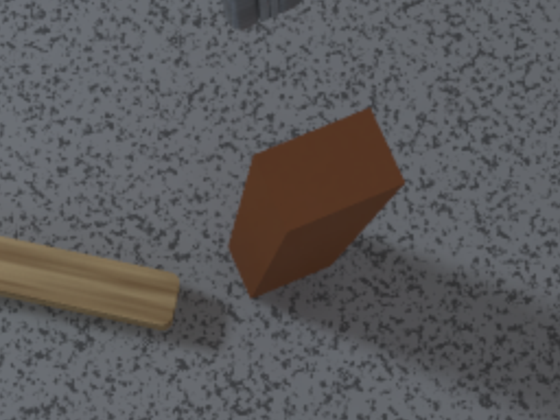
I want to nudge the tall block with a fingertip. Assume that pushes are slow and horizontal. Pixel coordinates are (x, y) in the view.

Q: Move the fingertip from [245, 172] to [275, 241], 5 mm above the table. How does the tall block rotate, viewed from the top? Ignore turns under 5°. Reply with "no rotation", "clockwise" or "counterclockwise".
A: no rotation
